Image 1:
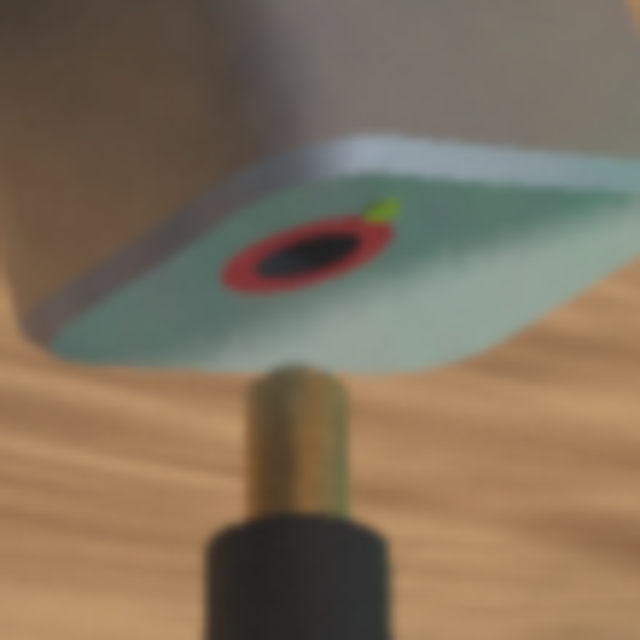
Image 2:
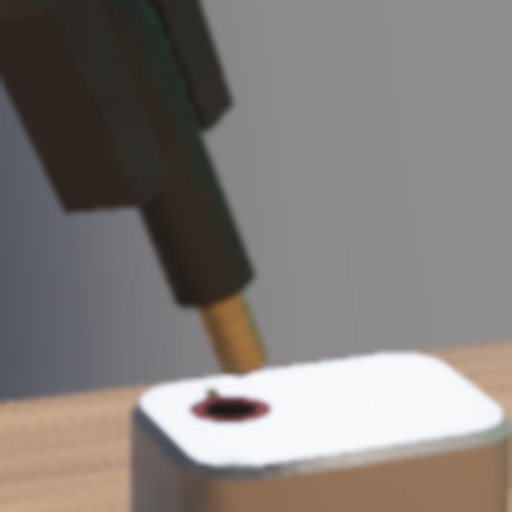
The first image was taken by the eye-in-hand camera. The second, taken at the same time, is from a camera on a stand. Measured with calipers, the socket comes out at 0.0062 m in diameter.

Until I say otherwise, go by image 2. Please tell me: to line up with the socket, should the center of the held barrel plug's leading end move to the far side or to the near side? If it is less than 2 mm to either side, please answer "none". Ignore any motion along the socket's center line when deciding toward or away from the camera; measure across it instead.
far side
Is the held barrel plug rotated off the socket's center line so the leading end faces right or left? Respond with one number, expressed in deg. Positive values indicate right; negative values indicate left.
19
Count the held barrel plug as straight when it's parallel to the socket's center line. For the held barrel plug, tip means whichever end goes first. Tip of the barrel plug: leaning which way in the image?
Right
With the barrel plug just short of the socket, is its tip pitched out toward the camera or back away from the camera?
Back away from the camera
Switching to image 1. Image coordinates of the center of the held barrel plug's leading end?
(296, 381)
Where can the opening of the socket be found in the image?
(307, 255)
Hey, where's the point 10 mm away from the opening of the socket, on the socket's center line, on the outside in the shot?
(362, 415)
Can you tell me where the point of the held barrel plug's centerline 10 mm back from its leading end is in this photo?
(297, 535)
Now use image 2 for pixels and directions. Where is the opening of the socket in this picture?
(230, 409)
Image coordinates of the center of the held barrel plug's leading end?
(247, 369)
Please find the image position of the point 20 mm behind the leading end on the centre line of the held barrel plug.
(187, 216)
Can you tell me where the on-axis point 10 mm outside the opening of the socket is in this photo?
(230, 325)
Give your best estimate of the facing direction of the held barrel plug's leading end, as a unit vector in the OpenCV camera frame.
[0.28, 0.87, 0.41]
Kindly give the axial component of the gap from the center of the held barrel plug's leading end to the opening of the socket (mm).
6.0
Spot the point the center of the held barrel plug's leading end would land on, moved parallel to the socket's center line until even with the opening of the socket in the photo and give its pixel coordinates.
(247, 421)
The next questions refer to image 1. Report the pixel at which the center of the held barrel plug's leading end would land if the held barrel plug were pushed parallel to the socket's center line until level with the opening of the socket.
(265, 286)
